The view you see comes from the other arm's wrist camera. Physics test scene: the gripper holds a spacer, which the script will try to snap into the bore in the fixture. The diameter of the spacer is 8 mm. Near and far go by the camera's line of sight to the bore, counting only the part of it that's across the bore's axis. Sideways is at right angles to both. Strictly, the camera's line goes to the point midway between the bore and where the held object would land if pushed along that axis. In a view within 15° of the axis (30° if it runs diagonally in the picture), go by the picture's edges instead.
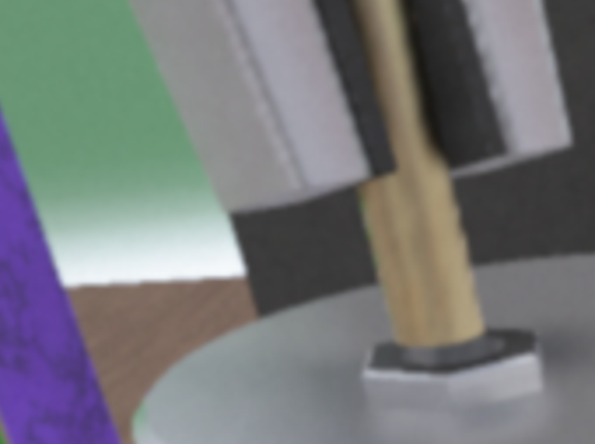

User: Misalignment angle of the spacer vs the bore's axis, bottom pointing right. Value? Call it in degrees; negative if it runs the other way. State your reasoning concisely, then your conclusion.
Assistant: Bottom at [439, 334]
20 mm back along its center line: [386, 105]
If it were straight, that would be at [389, 105]
The difference has a component of 2.6 px left
At about 12.21 px/mm, that's 2.6 / 12.21 = 0.2 mm
Its rear end leans asin(0.2 / 20) = 1° that way, so its bottom points right
=> 1

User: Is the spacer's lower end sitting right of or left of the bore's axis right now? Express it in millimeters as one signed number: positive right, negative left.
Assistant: -0.8

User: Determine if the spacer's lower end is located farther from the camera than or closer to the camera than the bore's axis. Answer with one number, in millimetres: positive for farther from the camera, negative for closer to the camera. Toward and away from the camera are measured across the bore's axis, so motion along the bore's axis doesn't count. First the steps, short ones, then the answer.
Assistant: Bottom at [439, 334], bore at [451, 349]
Gap along the axis ≈ 2.9 mm
Pushed straight in, it lands at [446, 364]
Its miss has a component of 14.2 px closer to the camera
Scale that way ≈ 2.89 px/mm
Offset = 14.2 / 2.89 = 4.9 mm
=> -4.9

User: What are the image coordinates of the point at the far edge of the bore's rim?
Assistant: [448, 336]

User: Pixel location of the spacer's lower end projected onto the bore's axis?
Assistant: [445, 319]
